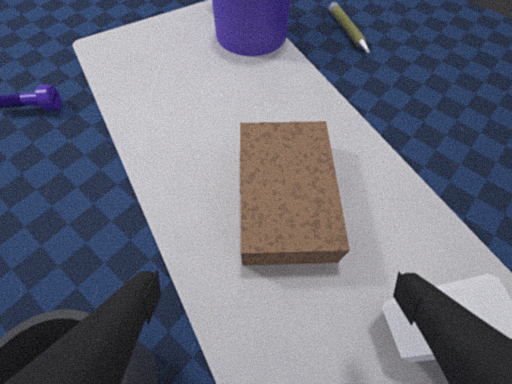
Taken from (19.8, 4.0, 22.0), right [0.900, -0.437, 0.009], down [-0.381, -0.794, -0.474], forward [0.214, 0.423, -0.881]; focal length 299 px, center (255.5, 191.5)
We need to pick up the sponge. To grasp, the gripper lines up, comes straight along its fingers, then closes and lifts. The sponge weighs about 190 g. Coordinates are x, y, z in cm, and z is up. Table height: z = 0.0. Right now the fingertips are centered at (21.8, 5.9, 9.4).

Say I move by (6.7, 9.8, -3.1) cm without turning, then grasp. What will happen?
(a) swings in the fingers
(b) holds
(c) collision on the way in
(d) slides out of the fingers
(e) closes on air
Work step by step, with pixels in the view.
Open fingertips: (223, 116) and (364, 117)
Their height above the table: 6.3 cm
Way in: clear.
Between the pads: nothing. They close 3.6 cm to the side of it.
Answer: e
